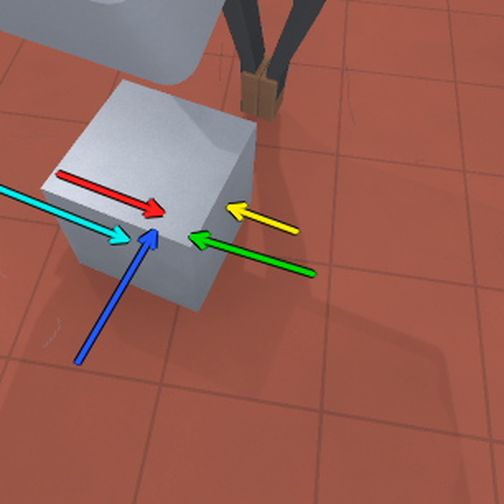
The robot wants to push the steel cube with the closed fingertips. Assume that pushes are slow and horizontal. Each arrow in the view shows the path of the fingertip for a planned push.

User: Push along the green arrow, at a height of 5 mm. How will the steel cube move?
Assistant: It slides along with almost no turn.
